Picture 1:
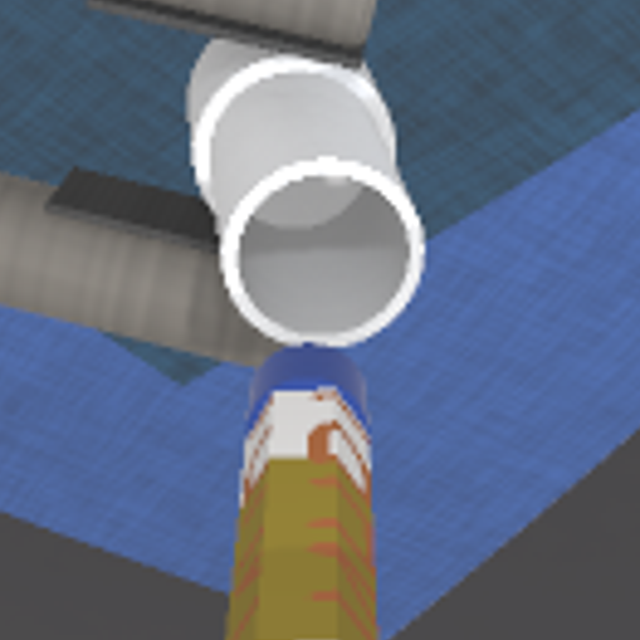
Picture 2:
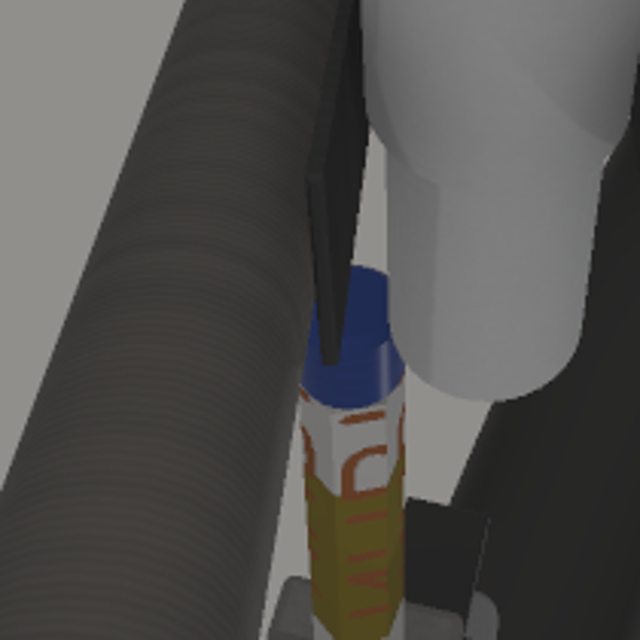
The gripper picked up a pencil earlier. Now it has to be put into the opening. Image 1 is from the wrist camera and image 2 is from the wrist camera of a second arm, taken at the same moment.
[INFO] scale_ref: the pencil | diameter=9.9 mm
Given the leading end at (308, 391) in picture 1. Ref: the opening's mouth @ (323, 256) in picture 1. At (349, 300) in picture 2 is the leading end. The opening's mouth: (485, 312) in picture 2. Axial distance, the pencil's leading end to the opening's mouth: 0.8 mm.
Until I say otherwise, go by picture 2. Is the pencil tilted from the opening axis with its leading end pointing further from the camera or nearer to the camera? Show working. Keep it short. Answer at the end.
Leading end at (349, 300)
50 mm back along its center line: (359, 616)
If it were straight, that would be at (362, 569)
The difference has a component of 48.1 px nearer to the camera
At about 9.47 px/mm, that's 48.1 / 9.47 = 5.1 mm
Its tail end leans asin(5.1 / 50) = 6° that way, so its leading end points further from the camera
=> Further
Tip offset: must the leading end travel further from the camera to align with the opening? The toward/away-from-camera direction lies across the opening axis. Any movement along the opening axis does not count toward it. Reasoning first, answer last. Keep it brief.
Picture 2: leading end at (349, 300), opening at (485, 312)
Picture 1: leading end at (308, 391), opening at (323, 256)
Let g be the gap along the axis, d the offset away from picture 2's camera, and s the offset to the right in picture 2
s ≈ -11.9 mm
In picture 2 it looks -0.3 mm out along the axis: 0.56 g - 0.82 d - 0.07 s = -0.3
In picture 1 it looks 10.8 mm out along the axis: 0.37 g + 0.47 d - 0.8 s = 10.8
Solving: g = 0.9 mm, d = 2.0 mm
=> No
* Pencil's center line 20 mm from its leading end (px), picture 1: (305, 499)
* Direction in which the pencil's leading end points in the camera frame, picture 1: [0.10, -0.22, 0.97]
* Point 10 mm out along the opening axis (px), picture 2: (482, 376)
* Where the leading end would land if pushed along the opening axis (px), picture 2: (349, 294)
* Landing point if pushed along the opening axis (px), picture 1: (307, 387)
